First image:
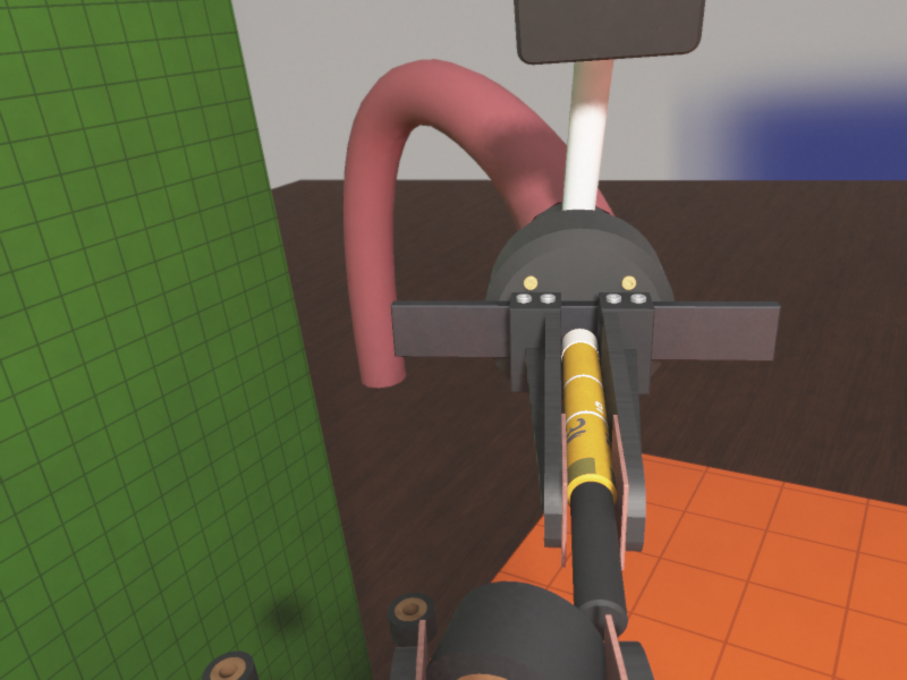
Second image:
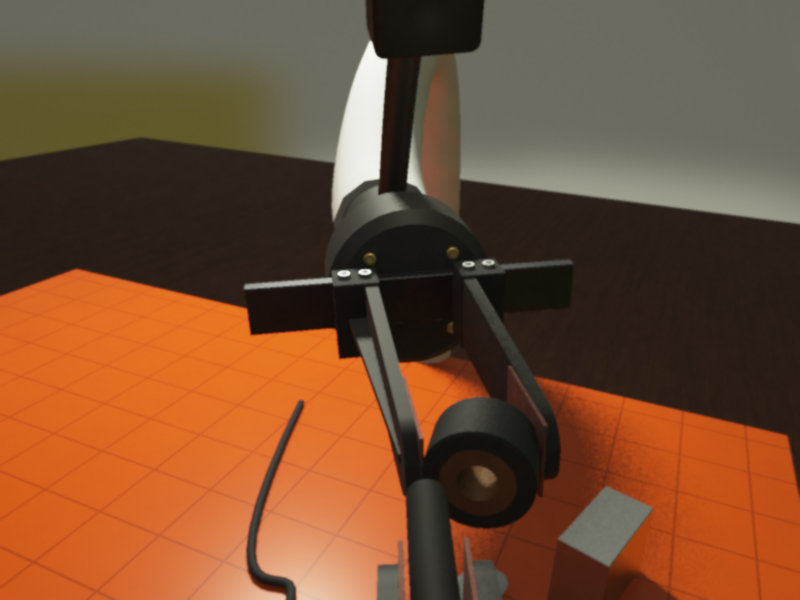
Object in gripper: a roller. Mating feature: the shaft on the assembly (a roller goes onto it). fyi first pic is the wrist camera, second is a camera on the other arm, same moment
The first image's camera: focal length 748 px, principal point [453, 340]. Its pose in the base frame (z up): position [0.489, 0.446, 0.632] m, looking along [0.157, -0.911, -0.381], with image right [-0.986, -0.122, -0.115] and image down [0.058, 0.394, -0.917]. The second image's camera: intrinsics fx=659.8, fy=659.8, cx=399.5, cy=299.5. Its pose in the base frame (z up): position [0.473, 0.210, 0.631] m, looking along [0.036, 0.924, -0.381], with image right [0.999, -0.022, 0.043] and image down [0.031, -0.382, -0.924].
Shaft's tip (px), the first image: [601, 623]
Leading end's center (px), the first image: [529, 642]
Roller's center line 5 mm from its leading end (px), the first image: [522, 663]
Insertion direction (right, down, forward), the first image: [0.12, -0.39, 0.91]
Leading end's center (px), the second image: [477, 483]
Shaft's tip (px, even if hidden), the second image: [425, 494]
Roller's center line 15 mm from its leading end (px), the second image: [484, 448]
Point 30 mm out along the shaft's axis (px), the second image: [419, 423]
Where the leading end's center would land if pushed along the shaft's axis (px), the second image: [479, 495]
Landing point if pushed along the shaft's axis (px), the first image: [530, 624]

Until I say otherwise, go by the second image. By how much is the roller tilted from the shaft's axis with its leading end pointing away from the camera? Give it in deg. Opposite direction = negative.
-3

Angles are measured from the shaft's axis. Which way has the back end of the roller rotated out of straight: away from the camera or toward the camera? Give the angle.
Away from the camera, 3°

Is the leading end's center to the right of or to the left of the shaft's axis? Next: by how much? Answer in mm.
Right, 12.7 mm

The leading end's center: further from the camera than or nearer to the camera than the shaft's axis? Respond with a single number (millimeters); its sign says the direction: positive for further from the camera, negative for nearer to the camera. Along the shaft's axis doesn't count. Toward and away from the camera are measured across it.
2.6

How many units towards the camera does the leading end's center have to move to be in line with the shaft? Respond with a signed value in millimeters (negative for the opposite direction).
2.6

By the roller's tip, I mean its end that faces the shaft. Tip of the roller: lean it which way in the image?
Right
